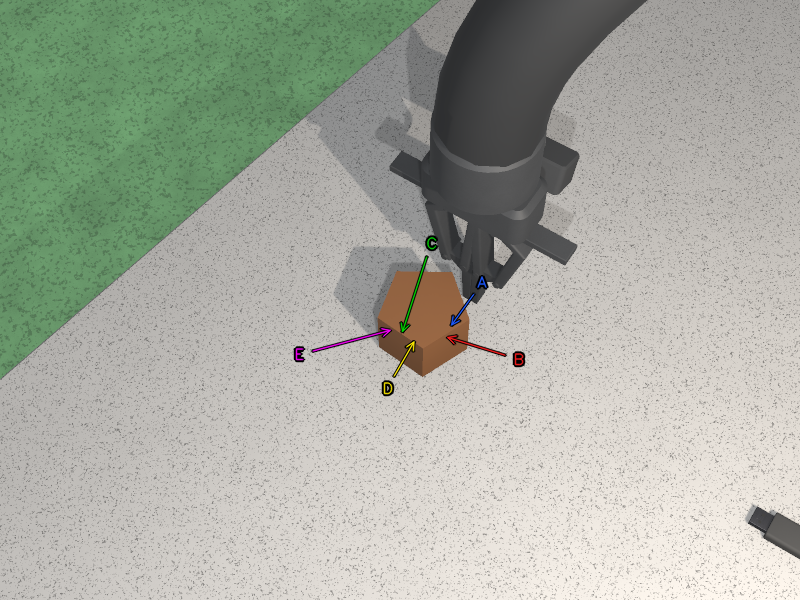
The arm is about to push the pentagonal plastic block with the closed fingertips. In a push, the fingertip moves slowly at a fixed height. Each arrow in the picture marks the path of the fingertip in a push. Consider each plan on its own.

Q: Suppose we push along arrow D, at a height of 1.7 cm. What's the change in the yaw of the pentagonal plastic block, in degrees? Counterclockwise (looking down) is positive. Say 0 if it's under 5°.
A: 0

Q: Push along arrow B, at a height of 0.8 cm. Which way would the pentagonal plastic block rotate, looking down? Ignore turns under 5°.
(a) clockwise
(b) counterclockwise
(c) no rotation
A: c
